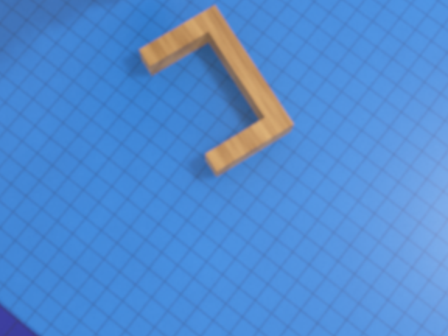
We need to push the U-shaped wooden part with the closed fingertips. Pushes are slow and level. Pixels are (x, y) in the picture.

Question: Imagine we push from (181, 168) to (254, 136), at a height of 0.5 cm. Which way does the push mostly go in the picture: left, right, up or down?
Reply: right

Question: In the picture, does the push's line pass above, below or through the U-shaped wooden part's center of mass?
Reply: Below it

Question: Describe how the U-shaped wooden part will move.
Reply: It slides, and turns counterclockwise by about 30° (seen from above).
